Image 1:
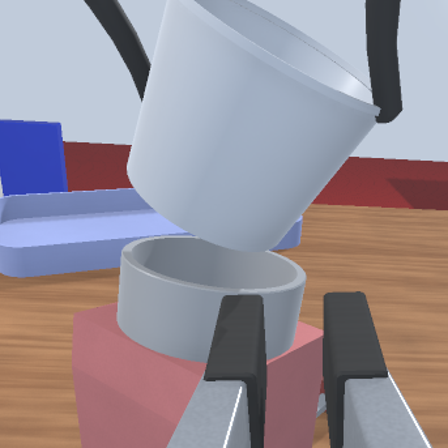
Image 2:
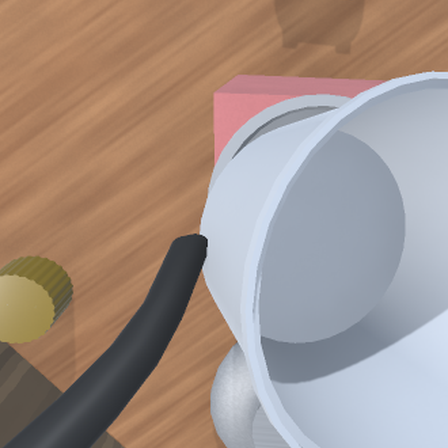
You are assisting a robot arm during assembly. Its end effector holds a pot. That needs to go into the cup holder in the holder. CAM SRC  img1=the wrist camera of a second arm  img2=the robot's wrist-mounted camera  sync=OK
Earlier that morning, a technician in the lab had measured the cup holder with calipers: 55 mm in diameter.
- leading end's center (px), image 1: (207, 198)
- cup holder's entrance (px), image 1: (215, 260)
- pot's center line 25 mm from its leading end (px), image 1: (243, 128)
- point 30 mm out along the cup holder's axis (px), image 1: (228, 168)
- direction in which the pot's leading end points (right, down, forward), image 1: [-0.46, 0.72, 0.52]
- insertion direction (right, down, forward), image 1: [-0.15, 0.92, 0.35]
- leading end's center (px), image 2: (313, 235)
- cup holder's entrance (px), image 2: (324, 209)
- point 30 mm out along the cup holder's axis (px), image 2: (331, 226)
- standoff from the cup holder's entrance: 1.99 cm
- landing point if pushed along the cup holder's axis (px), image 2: (311, 223)
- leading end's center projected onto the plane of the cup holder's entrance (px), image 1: (200, 258)

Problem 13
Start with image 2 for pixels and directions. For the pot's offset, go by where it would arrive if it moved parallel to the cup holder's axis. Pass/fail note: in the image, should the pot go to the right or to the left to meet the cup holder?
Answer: To the right

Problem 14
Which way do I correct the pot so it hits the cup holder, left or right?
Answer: right

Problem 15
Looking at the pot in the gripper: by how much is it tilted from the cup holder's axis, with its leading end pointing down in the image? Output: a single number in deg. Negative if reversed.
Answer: -1

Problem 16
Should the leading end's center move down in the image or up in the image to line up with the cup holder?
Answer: up

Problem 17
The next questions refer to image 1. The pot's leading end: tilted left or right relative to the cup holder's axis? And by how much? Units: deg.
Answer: 18° left

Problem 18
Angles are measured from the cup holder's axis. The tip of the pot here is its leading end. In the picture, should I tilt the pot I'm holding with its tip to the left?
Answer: No
